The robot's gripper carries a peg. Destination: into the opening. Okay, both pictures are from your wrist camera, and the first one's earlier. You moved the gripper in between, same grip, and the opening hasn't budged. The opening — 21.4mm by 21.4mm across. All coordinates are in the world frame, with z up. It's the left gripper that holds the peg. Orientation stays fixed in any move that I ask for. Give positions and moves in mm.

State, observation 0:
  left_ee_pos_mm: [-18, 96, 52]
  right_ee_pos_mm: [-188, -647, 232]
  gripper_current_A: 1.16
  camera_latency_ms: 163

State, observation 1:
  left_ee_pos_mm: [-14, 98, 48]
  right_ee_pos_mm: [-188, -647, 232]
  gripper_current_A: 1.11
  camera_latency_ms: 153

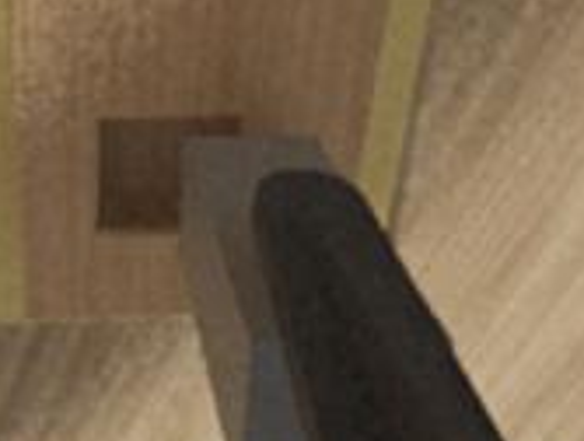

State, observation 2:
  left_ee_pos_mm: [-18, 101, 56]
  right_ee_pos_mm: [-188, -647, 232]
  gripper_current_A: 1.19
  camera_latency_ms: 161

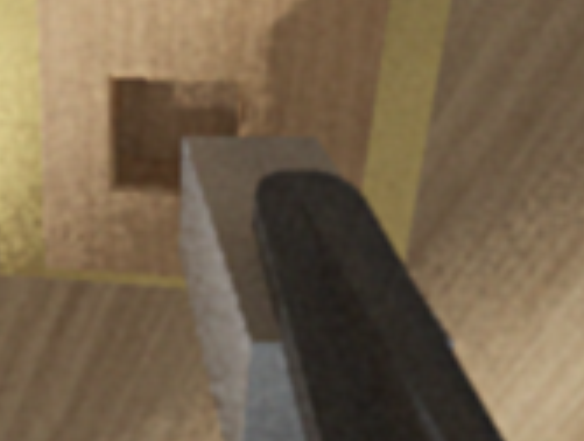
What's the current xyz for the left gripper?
[-18, 101, 56]
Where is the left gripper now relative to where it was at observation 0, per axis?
[0, 5, 4]
